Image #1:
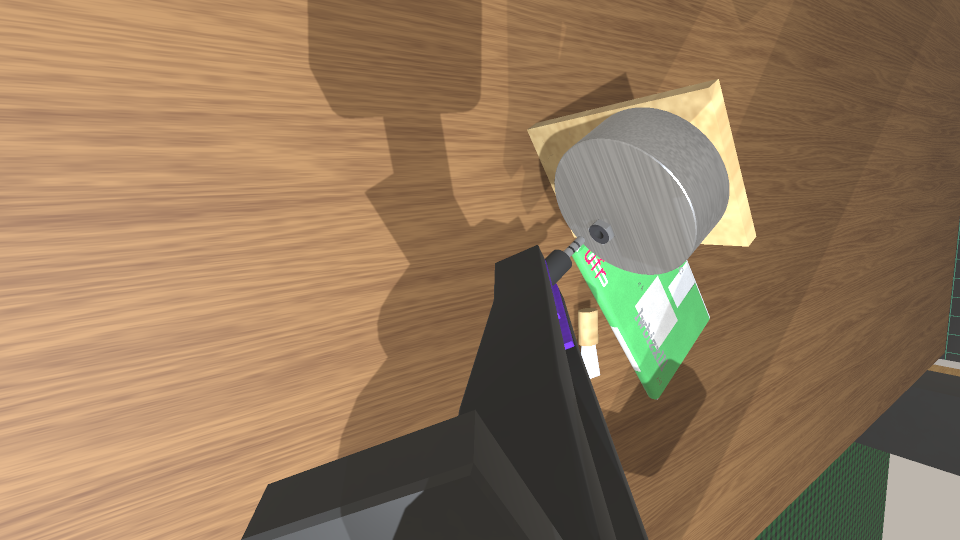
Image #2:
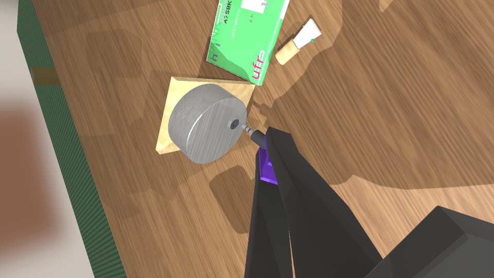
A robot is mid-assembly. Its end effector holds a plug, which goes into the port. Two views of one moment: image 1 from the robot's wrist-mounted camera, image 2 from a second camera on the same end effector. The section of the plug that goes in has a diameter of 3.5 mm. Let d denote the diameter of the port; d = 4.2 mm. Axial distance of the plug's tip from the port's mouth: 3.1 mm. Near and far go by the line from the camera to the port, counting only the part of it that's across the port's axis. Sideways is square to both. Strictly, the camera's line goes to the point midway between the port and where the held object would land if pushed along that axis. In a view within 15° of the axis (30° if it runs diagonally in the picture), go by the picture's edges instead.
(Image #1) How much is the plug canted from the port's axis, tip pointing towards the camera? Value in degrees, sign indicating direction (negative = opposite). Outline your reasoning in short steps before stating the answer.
If it were straight, the plug would be seen about 54° from end-on
It's seen about 52° from end-on
Its tail end leans 54 - 52 = 2° nearer to the camera, so its tip points further from the camera
Final answer: -2
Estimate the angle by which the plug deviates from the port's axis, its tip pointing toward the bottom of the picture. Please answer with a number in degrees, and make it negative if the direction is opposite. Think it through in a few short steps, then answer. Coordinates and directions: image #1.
Tip at (582,238)
20 mm back along its center line: (552,268)
If it were straight, that would be at (551,268)
The difference has a component of 1.2 px toward the bottom of the picture
At about 2.62 px/mm, that's 1.2 / 2.62 = 0.5 mm
Its tail end leans asin(0.5 / 20) = 1° that way, so its tip points toward the top of the picture
Final answer: -1
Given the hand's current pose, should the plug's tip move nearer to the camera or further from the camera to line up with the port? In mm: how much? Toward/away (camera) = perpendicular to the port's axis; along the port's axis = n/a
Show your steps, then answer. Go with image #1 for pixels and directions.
Image #1: tip at (582,238), port at (598,234)
Image #2: tip at (242,125), port at (234,124)
Let g be the gap along the axis, d the offset away from image #1's camera, and s the offset downward in image #1
s ≈ -3.4 mm
In image #1 it looks 5.8 mm out along the axis: 0.79 g + 0.62 d + 0.01 s = 5.8
In image #2 it looks -3.3 mm across the axis (down is positive): -0.89 d - 0.45 s = -3.3
Solving: g = 3.1 mm, d = 5.4 mm
Final answer: Nearer, 5.4 mm
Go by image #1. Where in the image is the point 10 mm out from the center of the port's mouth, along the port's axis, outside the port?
(583,249)
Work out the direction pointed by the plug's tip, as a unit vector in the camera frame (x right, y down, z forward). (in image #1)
[0.66, -0.60, 0.44]
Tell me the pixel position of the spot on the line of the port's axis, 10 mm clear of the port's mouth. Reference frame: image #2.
(243,131)
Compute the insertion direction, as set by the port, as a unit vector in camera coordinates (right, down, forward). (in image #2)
[-0.70, -0.54, 0.47]
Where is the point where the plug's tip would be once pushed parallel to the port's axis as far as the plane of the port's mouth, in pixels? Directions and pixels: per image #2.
(240,123)
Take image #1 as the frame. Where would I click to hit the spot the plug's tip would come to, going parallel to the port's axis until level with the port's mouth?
(586,234)
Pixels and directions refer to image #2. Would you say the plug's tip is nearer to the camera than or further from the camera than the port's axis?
Further
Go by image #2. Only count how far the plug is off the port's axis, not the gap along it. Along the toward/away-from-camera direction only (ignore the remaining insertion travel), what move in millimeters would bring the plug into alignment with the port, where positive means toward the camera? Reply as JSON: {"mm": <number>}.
{"mm": 5.5}
